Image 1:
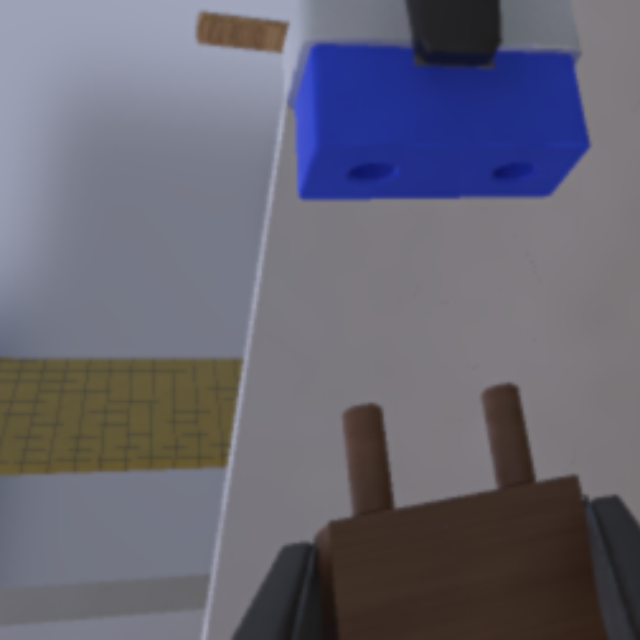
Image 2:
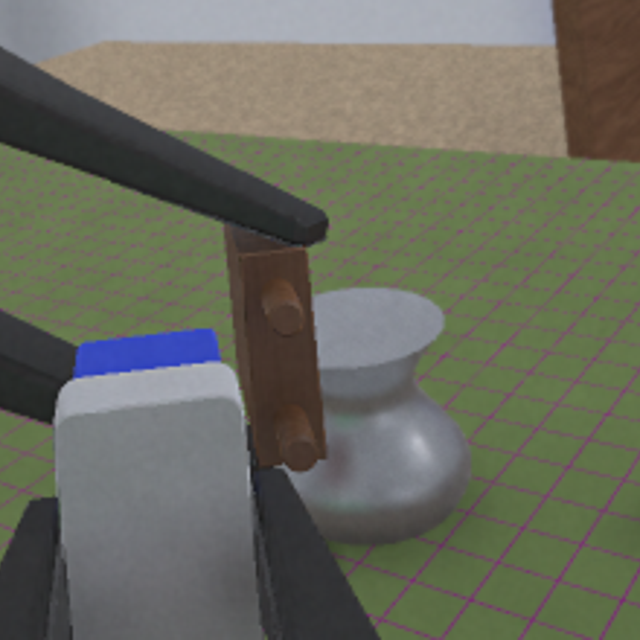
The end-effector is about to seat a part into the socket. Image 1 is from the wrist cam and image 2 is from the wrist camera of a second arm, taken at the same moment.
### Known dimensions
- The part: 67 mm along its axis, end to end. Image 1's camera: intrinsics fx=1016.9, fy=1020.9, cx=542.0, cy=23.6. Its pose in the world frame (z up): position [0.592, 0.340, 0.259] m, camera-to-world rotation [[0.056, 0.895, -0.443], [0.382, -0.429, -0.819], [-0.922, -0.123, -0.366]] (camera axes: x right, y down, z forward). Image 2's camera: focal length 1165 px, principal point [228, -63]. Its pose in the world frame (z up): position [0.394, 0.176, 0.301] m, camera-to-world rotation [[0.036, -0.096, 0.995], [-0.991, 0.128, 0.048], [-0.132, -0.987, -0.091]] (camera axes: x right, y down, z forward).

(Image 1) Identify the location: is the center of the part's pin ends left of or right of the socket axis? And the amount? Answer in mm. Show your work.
Tip at [432, 397], socket at [445, 173]
Gap along the axis ≈ 26.6 mm
Pushed straight in, it lands at [415, 230]
Its miss has a component of 35.1 px left
Scale that way ≈ 6.44 px/mm
Offset = 35.1 / 6.44 = 5.5 mm
So: left, 5.5 mm
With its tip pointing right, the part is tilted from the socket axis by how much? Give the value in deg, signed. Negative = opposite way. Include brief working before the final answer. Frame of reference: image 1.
Tip at [432, 397]
30 mm back along its center line: [466, 622]
If it were straight, that would be at [454, 625]
The difference has a component of 12.1 px right
At about 7.41 px/mm, that's 12.1 / 7.41 = 1.6 mm
Its tail end leans asin(1.6 / 30) = 3° that way, so its tip points left
So: -3
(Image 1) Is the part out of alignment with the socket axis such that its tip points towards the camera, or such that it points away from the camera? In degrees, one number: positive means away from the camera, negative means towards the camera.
-1
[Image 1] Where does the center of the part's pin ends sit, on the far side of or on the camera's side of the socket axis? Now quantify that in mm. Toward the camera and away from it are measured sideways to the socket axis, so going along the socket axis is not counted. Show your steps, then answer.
Image 1: tip at [432, 397], socket at [445, 173]
Image 2: tip at [294, 387], socket at [159, 481]
Let g be the gap along the axis, d the offset away from image 1's camera, and s the offset to the right in image 1
s ≈ -5.4 mm
In image 1 it looks 32.9 mm out along the axis: 0.92 g + 0.4 d + 0.01 s = 32.9
In image 2 it looks 22.0 mm across the axis (right is positive): 0.97 d - 0.23 s = 22.0
Solving: g = 26.5 mm, d = 21.4 mm
So: far side, 21.4 mm
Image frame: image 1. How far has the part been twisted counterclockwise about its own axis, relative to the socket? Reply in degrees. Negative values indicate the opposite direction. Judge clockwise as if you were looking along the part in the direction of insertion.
0
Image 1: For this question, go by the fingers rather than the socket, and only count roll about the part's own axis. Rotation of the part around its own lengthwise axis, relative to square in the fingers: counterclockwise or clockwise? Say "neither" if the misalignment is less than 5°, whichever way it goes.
clockwise
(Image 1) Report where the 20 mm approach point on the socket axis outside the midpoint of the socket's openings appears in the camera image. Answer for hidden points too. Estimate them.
[460, 307]
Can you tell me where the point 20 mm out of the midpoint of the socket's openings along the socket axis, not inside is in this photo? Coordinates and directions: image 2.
[157, 417]
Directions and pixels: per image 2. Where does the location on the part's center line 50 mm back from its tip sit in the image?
[263, 301]
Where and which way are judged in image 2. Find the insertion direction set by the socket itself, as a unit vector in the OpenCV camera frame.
[0.08, 0.02, -1.00]
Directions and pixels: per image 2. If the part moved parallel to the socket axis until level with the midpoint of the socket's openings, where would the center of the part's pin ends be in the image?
[319, 466]
